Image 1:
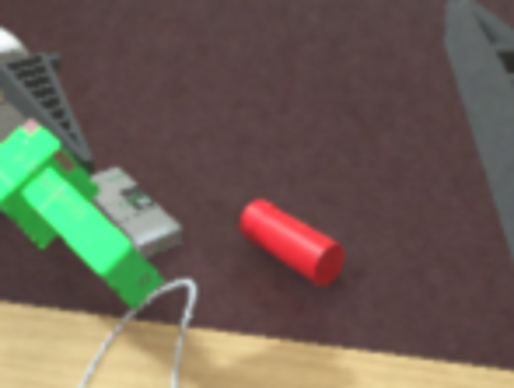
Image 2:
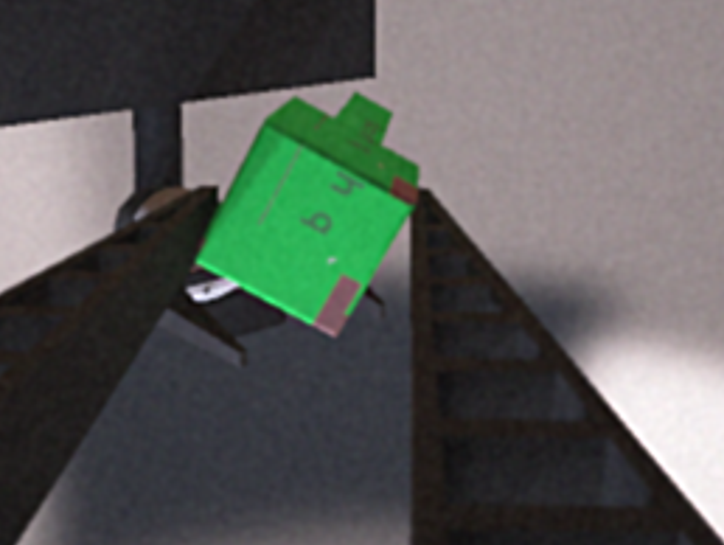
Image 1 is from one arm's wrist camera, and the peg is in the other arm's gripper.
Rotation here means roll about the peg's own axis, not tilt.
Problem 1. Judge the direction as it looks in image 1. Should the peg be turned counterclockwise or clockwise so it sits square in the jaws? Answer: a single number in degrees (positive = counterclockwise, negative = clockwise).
-29
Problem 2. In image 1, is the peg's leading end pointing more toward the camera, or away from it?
toward
